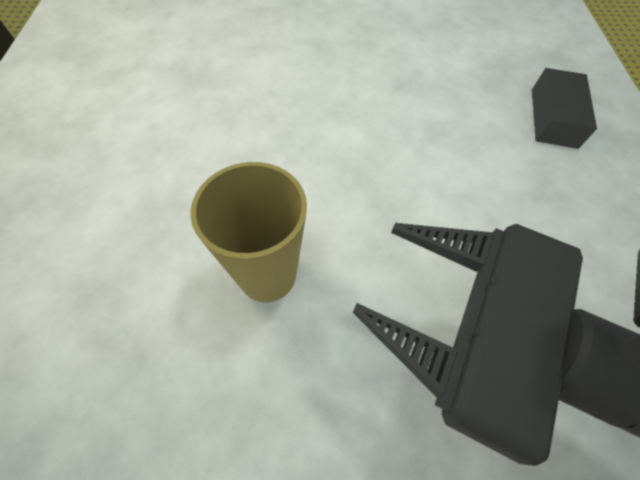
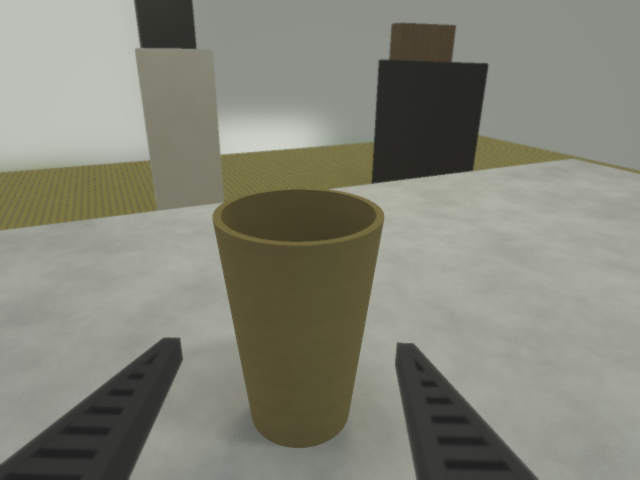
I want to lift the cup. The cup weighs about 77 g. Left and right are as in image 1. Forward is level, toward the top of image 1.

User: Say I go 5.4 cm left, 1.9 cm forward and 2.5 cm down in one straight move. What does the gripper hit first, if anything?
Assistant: Nothing
